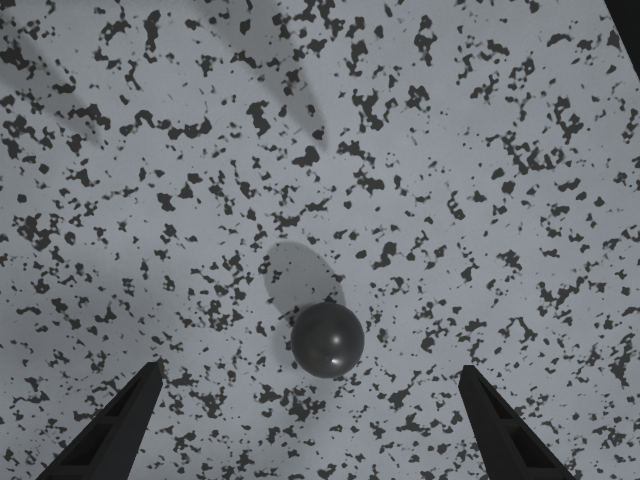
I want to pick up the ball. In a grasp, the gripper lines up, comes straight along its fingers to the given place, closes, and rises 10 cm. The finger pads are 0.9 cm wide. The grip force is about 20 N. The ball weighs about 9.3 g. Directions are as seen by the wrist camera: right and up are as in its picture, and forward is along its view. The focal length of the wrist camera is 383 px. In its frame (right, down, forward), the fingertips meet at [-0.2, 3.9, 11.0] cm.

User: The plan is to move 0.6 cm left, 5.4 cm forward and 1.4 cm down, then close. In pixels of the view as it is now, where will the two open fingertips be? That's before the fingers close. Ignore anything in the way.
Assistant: [200, 363] and [401, 365]

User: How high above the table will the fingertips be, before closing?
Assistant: 1.5 cm

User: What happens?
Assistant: A finger catches its edge, and pushes it aside.

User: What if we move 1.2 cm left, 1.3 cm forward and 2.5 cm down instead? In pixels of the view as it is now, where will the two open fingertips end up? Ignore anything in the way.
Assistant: [140, 436] and [409, 438]

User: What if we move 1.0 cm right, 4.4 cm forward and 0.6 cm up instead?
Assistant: [231, 319] and [445, 321]

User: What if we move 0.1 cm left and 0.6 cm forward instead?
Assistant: [165, 366] and [450, 369]
